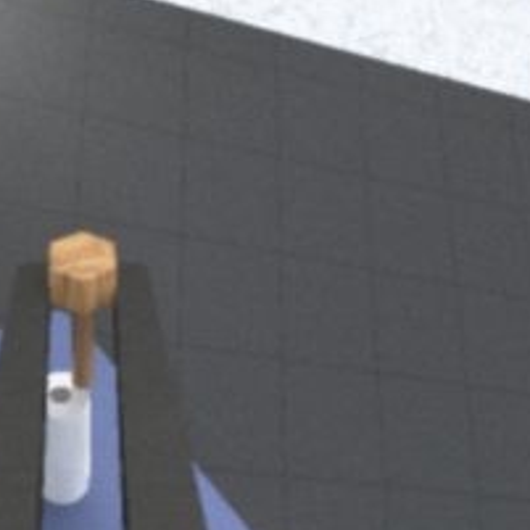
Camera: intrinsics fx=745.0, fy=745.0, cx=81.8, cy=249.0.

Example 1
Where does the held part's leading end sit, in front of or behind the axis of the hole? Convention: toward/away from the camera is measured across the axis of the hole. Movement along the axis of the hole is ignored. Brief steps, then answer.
Tip at [82, 381], hole at [60, 394]
Gap along the axis ≈ 1.9 mm
Pushed straight in, it lands at [82, 387]
Its miss has a component of 6.8 px away from the viewer
Scale that way ≈ 3.89 px/mm
Offset = 6.8 / 3.89 = 1.7 mm
Answer: behind

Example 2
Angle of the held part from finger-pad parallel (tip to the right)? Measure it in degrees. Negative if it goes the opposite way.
0
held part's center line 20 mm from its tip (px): [82, 309]
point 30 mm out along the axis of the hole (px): [57, 284]
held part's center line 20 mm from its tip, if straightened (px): [82, 309]
